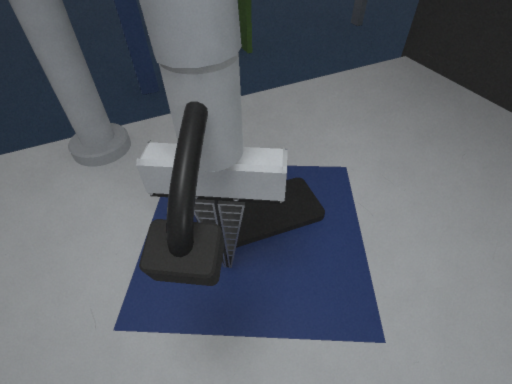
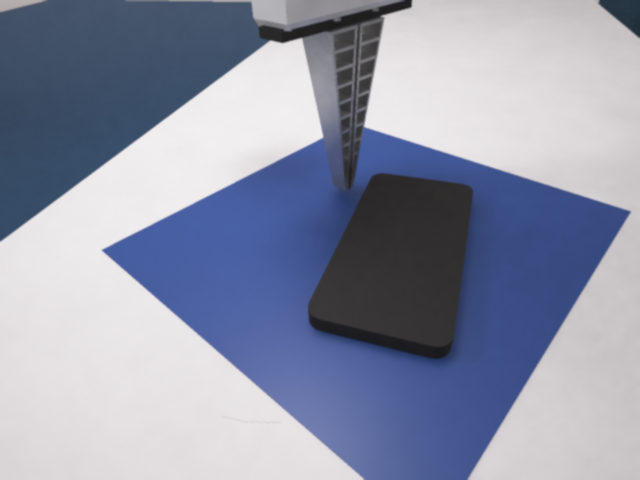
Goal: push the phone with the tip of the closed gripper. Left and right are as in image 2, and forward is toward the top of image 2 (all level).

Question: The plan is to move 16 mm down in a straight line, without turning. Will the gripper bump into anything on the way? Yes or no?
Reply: Yes
